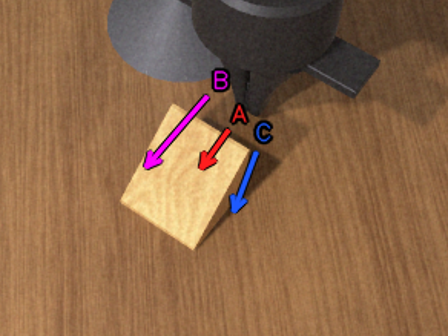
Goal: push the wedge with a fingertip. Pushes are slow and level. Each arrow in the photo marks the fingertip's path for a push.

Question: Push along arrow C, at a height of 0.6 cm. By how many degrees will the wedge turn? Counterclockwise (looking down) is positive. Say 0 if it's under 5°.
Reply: -45
